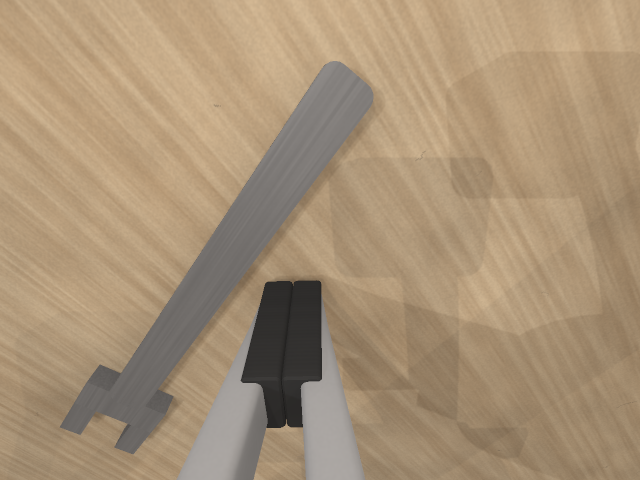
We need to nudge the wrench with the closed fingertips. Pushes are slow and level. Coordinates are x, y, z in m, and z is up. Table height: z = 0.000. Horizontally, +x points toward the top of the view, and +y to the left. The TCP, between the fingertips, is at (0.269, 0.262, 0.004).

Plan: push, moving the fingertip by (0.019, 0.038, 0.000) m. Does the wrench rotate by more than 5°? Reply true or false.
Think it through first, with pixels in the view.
The push goes from (294, 301) to (164, 251).
In the view, it goes mostly left.
The center of mass is at (183, 318).
The push's line passes above the center of mass.
Pushing left, above the center of mass, turns it counterclockwise.
Answer: true
